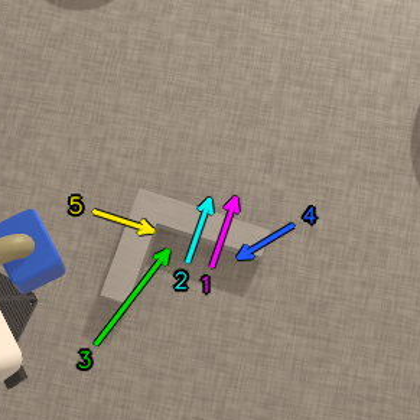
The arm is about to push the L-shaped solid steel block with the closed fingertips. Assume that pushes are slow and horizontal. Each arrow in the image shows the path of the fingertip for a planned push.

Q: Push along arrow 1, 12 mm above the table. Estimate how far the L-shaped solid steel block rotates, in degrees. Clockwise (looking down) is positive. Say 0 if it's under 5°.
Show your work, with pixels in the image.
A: The push goes from (212, 266) to (235, 198).
In the image, it goes mostly up.
The center of mass is at (173, 238).
The push's line passes right of the center of mass.
Pushing up, right of the center of mass, turns it counterclockwise.
Answer: -34
